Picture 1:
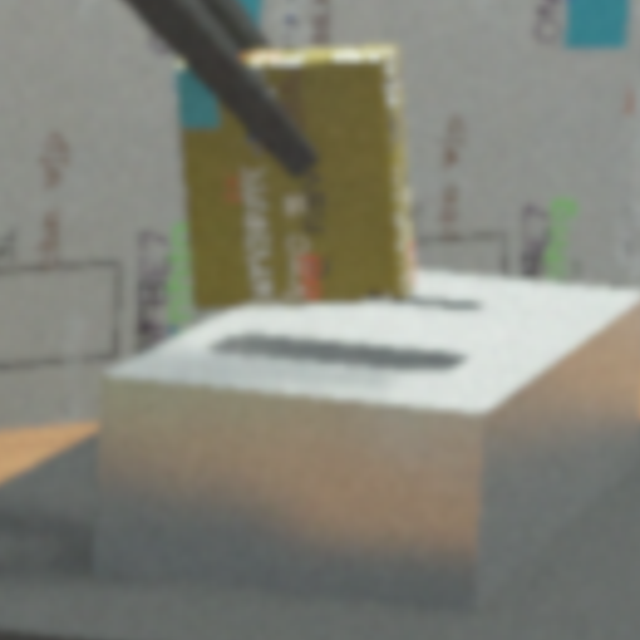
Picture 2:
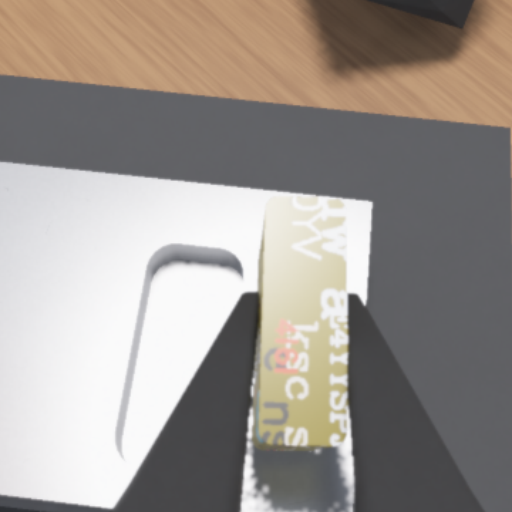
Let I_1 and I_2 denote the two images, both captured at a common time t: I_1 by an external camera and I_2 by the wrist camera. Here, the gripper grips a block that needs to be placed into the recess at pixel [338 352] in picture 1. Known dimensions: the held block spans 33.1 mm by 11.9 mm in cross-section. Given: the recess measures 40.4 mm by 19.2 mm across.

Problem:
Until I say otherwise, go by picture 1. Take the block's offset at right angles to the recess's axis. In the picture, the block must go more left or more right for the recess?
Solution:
More right

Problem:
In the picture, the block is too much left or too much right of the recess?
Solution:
Too much left

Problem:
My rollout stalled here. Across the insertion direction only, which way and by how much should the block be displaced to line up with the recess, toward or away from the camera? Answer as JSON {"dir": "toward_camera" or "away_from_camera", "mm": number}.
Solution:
{"dir": "away_from_camera", "mm": 18.9}

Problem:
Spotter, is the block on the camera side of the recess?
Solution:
Yes

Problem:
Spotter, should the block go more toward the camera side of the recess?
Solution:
No

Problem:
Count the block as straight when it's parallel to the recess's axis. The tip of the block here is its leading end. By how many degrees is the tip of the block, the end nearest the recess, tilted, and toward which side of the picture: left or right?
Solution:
7° to the right

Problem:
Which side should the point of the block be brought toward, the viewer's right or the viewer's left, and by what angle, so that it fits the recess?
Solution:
The viewer's left, 7°
